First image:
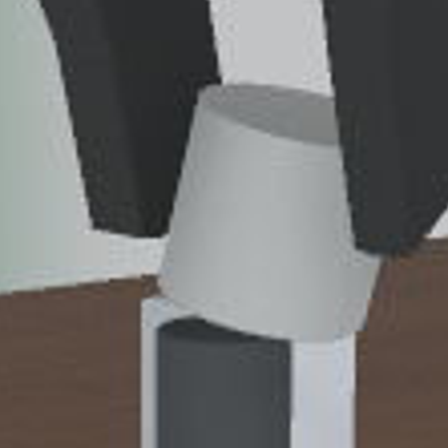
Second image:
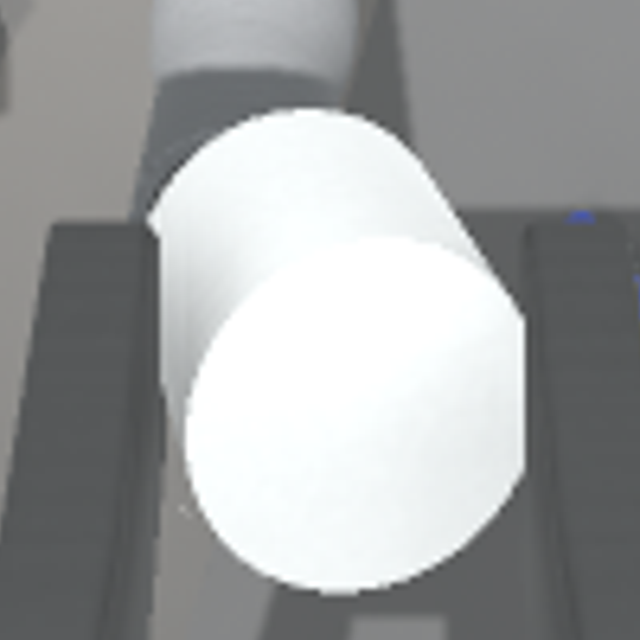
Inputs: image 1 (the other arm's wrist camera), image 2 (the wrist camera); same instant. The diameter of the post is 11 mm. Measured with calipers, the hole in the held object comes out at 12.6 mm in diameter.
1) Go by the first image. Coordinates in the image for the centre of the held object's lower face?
[259, 303]
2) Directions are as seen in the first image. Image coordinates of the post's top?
[223, 327]
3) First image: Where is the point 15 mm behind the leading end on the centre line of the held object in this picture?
[303, 122]
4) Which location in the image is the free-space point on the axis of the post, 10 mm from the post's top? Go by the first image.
[225, 204]
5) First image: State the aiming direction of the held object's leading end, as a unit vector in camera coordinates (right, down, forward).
[-0.15, 0.90, 0.42]
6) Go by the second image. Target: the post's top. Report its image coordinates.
[230, 229]
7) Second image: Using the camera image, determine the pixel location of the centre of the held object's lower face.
[293, 260]
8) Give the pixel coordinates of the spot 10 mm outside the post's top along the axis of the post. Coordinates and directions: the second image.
[220, 320]
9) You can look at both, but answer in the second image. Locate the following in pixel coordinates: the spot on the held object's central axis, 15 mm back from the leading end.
[363, 410]
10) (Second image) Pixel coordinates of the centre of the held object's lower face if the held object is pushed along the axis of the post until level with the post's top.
[294, 240]
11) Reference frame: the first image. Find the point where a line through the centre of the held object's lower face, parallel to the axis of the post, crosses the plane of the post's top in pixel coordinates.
[259, 332]
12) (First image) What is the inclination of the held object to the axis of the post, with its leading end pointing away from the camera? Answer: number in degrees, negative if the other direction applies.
6
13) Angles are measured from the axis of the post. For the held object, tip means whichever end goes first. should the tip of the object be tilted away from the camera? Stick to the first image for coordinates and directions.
no
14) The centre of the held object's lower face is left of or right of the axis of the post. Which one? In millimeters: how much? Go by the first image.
Right, 2.8 mm
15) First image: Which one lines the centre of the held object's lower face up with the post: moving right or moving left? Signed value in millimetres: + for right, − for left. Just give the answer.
-2.8
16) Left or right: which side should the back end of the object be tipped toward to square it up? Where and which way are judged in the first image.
Left
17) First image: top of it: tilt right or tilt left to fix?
left
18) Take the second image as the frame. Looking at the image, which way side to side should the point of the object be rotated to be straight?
Right
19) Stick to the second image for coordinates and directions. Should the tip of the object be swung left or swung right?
It should be swung right.
